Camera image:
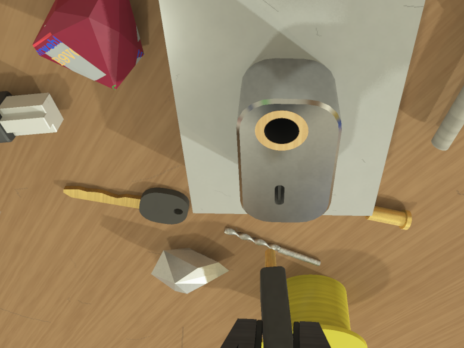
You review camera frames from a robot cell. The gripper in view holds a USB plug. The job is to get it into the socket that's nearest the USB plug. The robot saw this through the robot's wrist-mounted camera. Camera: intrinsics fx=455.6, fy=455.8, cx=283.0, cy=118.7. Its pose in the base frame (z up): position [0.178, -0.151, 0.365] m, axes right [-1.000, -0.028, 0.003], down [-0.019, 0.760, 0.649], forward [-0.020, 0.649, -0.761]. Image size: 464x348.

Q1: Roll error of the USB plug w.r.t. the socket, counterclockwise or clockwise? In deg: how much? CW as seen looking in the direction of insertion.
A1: 0°
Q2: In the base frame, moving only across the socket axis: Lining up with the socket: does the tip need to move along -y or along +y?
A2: -y
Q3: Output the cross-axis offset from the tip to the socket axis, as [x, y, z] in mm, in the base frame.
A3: [-2.3, -1.0, 0.0]
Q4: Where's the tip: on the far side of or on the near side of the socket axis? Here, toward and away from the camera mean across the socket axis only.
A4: Far side
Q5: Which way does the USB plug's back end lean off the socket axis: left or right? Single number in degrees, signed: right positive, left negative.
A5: 6
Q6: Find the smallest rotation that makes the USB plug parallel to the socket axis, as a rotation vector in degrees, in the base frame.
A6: [0, 6, 0]
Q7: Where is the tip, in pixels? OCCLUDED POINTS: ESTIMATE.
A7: [269, 257]
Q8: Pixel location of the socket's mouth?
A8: [279, 195]
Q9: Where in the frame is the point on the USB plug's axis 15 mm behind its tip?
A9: [274, 314]
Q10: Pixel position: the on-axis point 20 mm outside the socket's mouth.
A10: [279, 256]
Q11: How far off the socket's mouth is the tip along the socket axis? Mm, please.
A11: 19.6 mm
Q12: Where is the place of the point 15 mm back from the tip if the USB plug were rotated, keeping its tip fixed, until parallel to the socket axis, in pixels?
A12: [268, 314]
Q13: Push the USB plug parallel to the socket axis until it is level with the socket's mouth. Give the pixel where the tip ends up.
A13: [271, 197]
